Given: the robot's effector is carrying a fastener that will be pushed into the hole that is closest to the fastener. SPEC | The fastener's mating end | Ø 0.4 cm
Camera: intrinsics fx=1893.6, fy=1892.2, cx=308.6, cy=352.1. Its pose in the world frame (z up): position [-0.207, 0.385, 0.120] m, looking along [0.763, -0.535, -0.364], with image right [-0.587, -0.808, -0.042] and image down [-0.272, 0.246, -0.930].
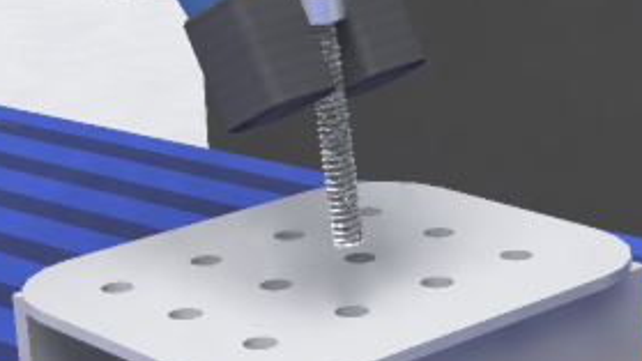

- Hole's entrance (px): (352, 311)
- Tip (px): (349, 243)
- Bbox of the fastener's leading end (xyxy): [333, 238, 365, 248]
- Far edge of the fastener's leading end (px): (349, 238)
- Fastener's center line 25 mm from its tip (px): (322, 43)
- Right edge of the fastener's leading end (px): (365, 241)
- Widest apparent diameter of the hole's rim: 35 px
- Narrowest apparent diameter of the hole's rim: 12 px
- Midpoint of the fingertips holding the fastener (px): (330, 97)
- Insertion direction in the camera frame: [0.04, 0.93, 0.36]
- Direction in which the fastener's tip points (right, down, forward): [0.13, 0.93, 0.35]
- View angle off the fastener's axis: 72 degrees
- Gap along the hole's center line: 8.9 mm
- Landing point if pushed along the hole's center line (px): (351, 311)
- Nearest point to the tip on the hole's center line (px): (349, 243)
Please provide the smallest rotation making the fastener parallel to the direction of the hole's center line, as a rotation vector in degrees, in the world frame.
[4, -3, 0]
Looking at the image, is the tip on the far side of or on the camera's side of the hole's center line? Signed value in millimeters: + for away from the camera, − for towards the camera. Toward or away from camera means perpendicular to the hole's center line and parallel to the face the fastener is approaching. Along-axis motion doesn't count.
0.1
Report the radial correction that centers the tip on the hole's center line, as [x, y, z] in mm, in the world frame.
[-0.1, 0.1, 0.0]
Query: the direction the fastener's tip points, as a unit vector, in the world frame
[-0.06, -0.07, -1.00]
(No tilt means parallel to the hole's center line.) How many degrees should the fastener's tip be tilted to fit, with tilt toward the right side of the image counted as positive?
-5°
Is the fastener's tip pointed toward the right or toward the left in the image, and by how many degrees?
Toward the right, 5°
